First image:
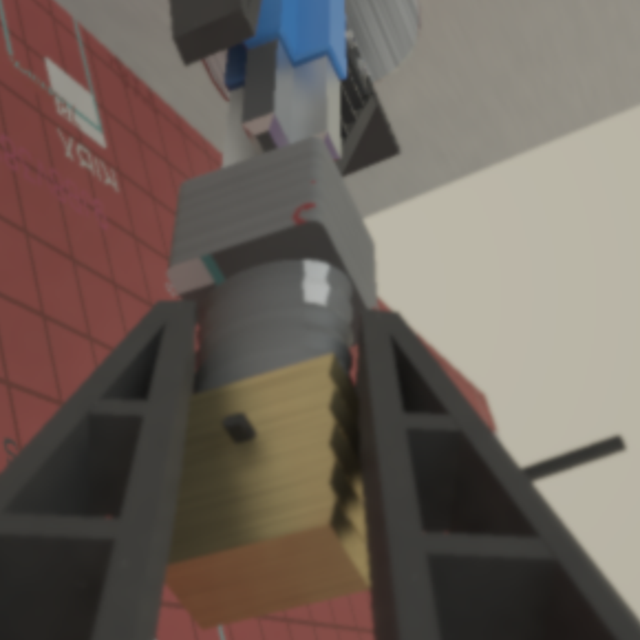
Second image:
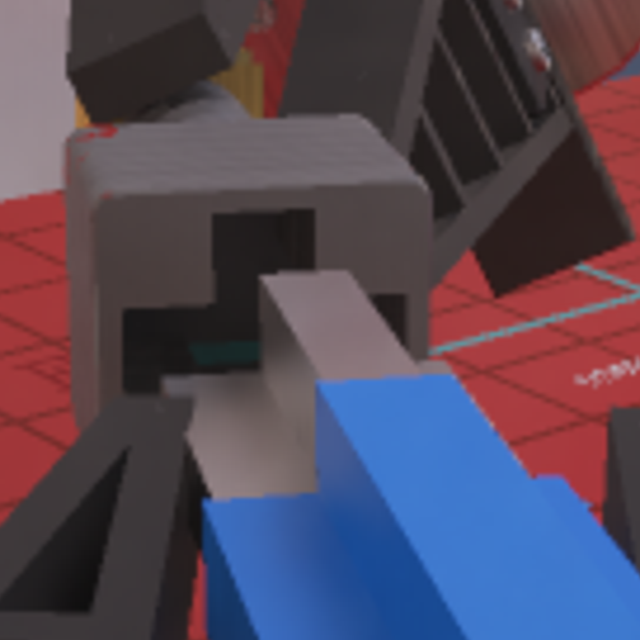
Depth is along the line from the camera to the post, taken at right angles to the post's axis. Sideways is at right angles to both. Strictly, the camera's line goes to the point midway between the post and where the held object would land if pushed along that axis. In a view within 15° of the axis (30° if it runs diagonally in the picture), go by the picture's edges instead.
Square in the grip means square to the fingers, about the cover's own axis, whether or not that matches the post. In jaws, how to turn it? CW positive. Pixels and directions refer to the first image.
+26°
